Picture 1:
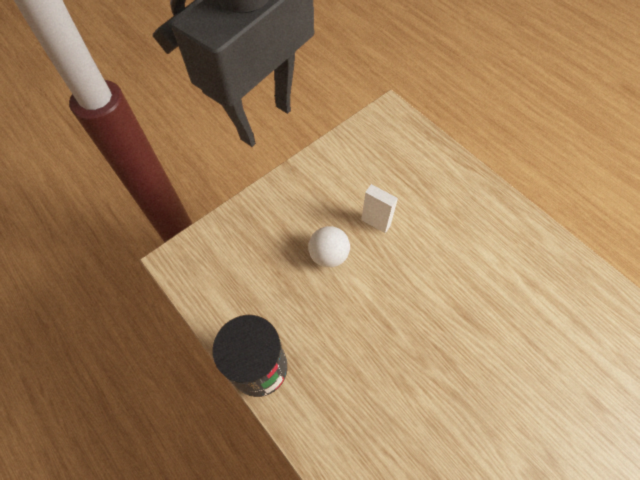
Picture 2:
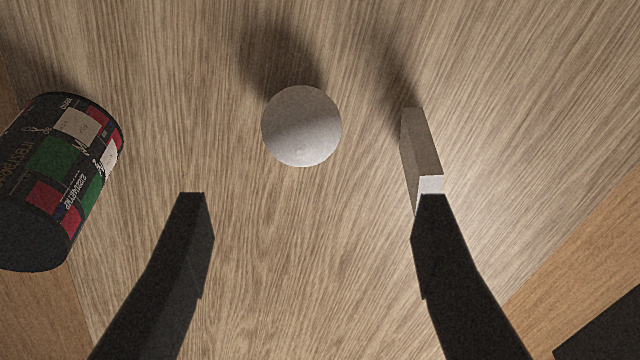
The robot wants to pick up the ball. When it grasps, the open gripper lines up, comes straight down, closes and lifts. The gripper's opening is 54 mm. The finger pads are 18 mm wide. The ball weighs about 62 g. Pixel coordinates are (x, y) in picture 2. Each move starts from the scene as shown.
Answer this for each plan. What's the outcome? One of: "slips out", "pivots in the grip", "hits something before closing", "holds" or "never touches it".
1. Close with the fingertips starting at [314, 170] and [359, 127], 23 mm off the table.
slips out
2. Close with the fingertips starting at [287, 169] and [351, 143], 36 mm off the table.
slips out
